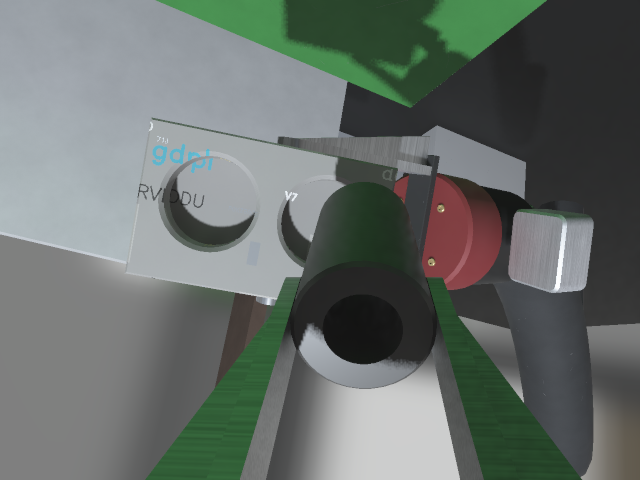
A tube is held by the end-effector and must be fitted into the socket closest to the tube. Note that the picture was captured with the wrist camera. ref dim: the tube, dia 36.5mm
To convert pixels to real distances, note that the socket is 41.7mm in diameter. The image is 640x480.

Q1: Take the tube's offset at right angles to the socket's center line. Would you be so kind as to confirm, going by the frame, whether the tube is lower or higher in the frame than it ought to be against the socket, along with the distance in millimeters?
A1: Higher, 0.9 mm
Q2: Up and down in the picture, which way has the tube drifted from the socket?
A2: Up
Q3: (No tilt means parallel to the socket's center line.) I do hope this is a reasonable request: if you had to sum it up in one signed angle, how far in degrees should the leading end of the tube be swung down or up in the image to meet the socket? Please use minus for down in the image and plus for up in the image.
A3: -15°
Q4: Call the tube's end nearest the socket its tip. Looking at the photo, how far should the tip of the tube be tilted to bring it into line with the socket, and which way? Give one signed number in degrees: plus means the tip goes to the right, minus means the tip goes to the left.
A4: -10°
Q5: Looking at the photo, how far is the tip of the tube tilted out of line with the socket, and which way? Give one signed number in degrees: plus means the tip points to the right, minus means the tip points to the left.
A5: 10°
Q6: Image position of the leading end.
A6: (363, 226)
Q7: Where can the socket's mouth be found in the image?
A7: (326, 224)
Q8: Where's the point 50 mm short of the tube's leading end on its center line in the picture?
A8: (363, 279)
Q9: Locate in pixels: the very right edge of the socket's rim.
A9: (370, 224)
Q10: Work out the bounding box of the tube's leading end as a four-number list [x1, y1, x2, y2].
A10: [318, 182, 409, 268]
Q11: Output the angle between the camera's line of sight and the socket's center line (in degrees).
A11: 7 degrees
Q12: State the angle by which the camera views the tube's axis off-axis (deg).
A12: 19 degrees
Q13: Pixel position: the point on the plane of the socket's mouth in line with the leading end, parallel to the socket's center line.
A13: (351, 222)
